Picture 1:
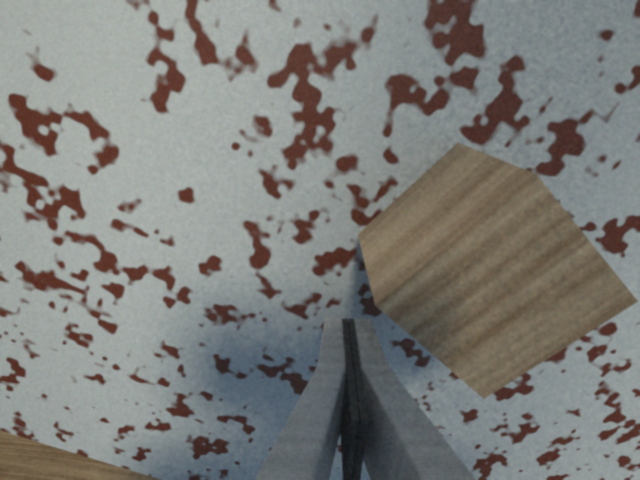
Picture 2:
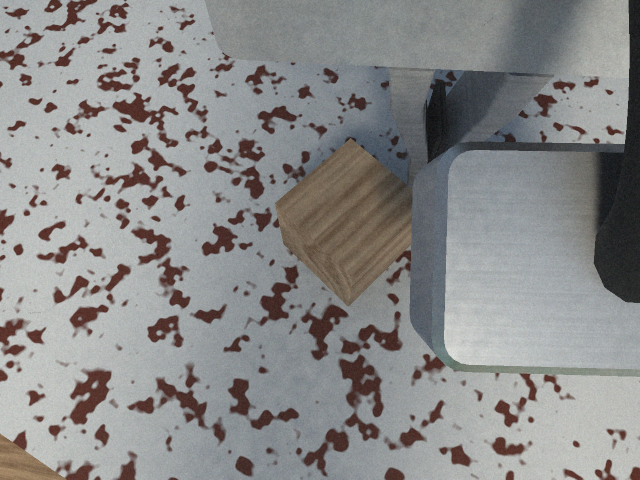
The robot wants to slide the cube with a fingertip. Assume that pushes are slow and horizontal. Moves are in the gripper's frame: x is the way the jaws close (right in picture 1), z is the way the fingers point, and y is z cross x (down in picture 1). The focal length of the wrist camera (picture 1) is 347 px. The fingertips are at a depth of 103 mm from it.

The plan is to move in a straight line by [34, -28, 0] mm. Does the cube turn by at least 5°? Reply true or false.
true

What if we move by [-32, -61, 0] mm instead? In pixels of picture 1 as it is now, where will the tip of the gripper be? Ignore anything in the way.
[223, 133]

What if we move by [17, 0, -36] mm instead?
[442, 476]

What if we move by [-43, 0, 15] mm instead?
[214, 314]
